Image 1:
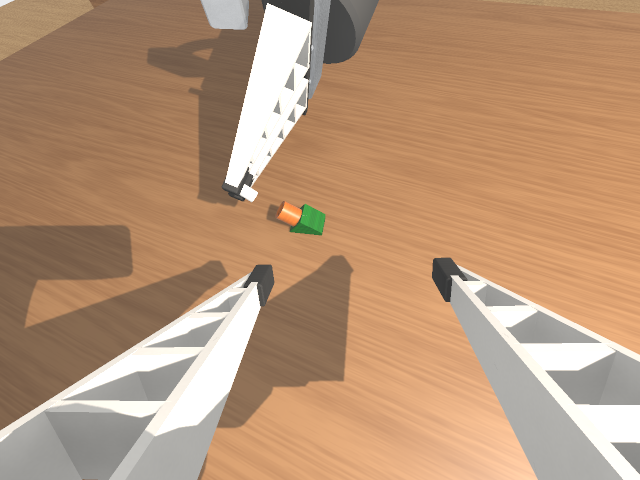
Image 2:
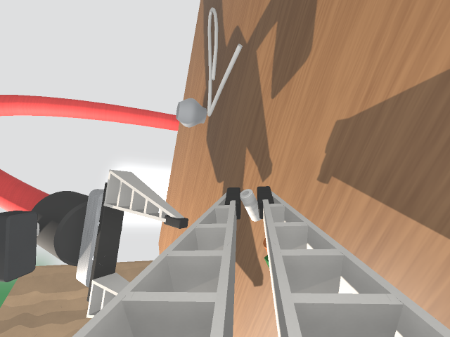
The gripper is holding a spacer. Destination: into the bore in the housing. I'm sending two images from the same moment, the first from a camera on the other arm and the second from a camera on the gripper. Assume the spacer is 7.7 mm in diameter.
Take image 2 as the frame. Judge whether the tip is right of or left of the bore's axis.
Left
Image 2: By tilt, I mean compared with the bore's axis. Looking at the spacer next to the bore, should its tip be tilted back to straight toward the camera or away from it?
Its tip should be tilted back toward the camera.
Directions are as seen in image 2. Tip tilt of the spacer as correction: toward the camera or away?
As correction, the tip should be tilted 5.4° toward the camera.
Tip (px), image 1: x=254, y=197
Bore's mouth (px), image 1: x=280, y=209
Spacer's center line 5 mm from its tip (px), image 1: x=248, y=193
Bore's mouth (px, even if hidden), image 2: x=273, y=240
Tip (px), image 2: x=257, y=216
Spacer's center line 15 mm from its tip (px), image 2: x=247, y=196
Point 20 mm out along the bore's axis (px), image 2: x=261, y=214
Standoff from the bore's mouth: 19.0 mm
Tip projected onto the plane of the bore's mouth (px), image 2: x=269, y=241
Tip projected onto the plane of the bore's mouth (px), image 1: x=280, y=210
